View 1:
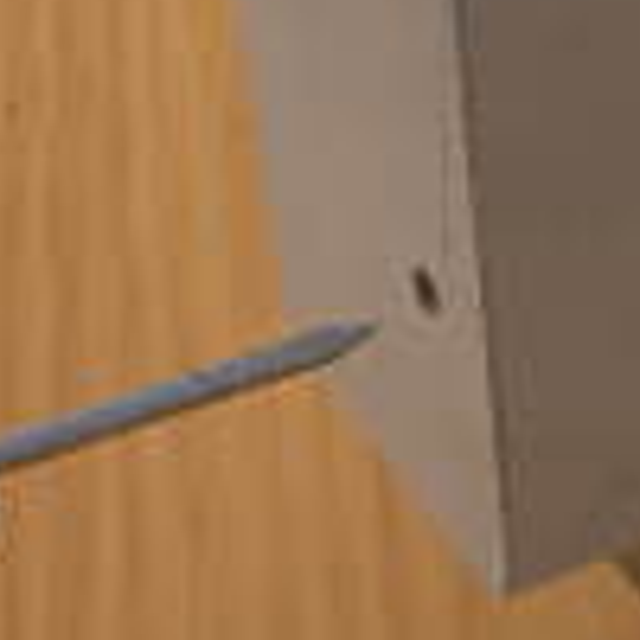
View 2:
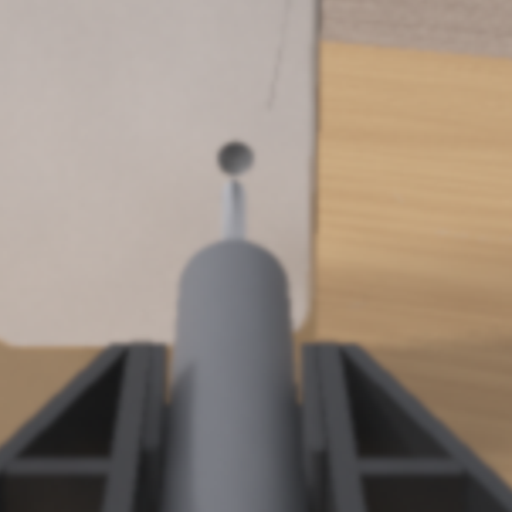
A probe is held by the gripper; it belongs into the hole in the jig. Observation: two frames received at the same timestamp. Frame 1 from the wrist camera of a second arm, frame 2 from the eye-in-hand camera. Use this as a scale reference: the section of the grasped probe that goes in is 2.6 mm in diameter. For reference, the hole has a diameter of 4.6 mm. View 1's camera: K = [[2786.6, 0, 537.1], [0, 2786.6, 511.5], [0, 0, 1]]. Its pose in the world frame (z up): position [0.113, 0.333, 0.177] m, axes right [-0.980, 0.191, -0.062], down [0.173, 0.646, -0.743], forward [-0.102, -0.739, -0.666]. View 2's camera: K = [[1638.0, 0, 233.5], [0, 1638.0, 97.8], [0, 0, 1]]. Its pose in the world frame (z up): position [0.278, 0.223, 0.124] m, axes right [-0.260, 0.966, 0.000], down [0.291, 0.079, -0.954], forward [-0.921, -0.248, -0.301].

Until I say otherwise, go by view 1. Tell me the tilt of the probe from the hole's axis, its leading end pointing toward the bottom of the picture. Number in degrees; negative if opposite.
2

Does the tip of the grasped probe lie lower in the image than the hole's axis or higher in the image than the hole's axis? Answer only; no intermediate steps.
lower

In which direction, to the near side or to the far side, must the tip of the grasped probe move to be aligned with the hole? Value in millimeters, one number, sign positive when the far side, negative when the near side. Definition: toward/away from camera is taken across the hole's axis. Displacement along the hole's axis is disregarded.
-1.1

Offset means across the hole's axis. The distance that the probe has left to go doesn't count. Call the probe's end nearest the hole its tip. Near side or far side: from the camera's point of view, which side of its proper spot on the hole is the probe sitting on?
Far side

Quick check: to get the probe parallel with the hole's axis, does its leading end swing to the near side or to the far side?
far side

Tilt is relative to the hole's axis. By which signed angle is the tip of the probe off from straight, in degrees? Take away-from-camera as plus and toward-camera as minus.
-2°

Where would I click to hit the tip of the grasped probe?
[381, 326]

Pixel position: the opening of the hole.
[428, 297]

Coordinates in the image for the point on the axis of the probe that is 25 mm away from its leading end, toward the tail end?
[47, 440]

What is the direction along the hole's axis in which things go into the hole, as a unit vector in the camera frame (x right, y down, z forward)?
[0.88, -0.36, 0.32]

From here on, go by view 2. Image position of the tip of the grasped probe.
[233, 179]

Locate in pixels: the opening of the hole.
[235, 159]

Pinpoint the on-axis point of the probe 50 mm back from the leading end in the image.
[233, 370]

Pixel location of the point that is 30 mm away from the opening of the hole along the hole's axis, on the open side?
[247, 256]

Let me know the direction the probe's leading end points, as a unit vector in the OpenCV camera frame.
[0.00, -0.30, 0.96]

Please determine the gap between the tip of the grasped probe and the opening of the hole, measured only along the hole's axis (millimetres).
3.7 mm

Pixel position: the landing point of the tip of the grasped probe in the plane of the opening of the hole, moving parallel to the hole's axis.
[232, 169]

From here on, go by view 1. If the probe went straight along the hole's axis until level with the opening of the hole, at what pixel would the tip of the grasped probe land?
[427, 308]
